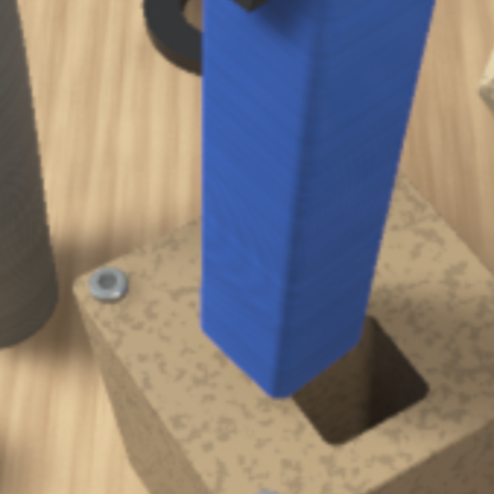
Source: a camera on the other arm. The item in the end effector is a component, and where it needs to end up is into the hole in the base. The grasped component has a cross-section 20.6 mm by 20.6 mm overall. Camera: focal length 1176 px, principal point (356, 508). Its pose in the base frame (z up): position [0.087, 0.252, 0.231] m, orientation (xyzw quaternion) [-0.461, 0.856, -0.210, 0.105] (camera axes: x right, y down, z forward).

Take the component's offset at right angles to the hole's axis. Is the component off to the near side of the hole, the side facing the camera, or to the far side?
far
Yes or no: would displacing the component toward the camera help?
Yes
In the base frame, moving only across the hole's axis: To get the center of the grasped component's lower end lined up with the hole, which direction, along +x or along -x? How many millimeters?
11.9 mm -x
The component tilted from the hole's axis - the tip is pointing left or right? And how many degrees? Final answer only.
6° left
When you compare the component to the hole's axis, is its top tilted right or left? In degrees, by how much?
6° right
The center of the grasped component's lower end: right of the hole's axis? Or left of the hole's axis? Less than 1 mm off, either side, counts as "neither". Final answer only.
left
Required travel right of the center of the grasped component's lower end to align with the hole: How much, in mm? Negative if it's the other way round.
11.5
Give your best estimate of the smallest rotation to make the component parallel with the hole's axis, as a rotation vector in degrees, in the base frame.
[-4, 5, 0]
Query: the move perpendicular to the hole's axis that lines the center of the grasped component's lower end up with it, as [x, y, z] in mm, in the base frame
[-11.9, -6.2, 0.0]
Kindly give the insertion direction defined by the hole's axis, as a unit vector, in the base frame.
[0.00, 0.00, -1.00]
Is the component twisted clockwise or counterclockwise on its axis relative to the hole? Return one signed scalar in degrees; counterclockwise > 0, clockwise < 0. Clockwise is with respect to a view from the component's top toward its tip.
11
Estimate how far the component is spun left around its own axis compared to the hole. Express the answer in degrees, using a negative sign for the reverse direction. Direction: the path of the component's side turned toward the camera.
-11
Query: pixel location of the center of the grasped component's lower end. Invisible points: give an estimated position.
(280, 334)
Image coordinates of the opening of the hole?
(349, 377)
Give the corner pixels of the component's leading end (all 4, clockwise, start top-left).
(203, 328), (283, 272), (356, 340), (277, 400)
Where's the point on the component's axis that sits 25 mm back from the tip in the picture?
(291, 241)
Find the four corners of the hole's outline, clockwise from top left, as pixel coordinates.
(264, 362), (366, 308), (435, 393), (331, 451)
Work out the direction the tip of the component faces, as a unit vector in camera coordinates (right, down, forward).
[-0.12, 0.43, 0.89]
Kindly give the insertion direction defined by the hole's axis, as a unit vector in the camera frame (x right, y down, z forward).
[-0.01, 0.46, 0.89]
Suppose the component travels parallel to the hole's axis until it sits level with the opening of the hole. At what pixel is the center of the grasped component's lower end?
(281, 345)
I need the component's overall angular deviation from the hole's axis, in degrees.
6
